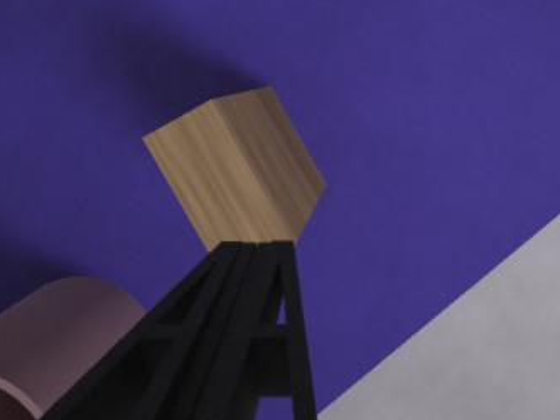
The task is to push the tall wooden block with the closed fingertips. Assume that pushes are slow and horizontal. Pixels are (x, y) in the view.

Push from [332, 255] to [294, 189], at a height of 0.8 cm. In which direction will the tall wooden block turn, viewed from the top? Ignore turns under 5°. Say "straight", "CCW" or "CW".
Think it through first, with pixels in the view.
In the view, it goes mostly up.
The center of mass is at [252, 165]. Projected to the push's height, it's at [272, 150].
The push's line passes through the center of mass.
Pushing up, through the center of mass, slides it with almost no turn.
Answer: straight
